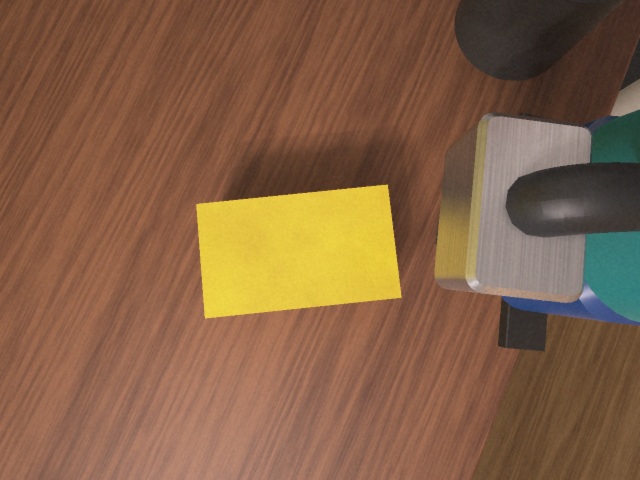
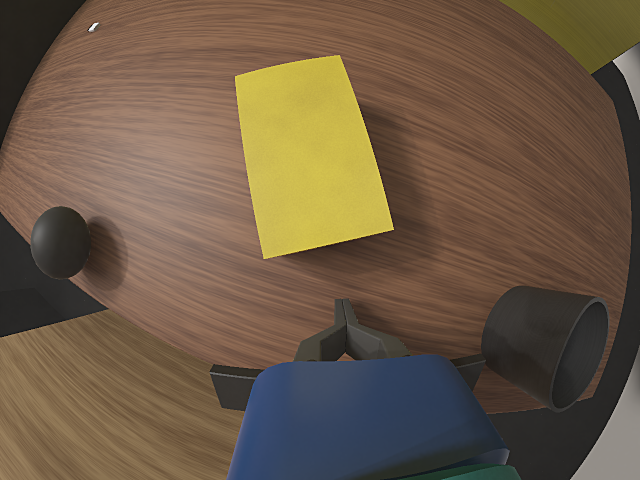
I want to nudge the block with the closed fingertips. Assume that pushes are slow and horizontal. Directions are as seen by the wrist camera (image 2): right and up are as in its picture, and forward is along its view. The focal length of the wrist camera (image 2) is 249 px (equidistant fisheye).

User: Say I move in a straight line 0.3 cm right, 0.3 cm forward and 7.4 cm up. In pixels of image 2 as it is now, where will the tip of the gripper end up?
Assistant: (346, 196)

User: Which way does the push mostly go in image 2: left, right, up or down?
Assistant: up

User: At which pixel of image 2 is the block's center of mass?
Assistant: (307, 156)

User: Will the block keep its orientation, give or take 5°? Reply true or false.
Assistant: false
